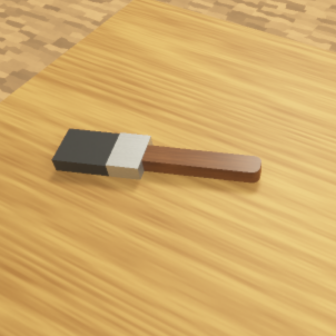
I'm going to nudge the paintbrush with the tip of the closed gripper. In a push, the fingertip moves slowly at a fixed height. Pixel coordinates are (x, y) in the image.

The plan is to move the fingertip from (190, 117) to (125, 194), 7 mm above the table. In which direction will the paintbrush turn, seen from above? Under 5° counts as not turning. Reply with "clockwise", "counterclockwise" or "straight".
clockwise
